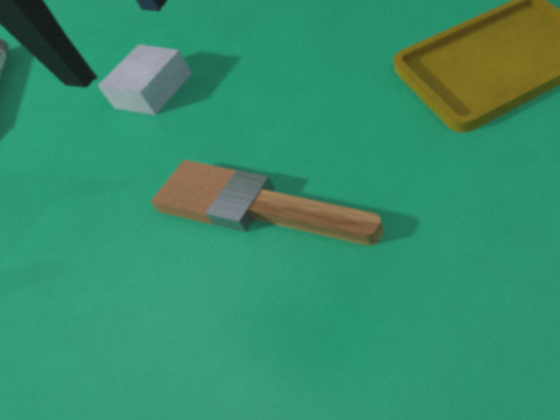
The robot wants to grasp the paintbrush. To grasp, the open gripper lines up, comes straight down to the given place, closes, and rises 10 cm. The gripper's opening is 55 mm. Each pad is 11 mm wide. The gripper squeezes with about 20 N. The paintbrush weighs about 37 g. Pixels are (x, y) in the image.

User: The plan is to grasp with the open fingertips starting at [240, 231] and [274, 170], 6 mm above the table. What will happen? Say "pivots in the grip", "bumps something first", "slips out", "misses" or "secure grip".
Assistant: secure grip
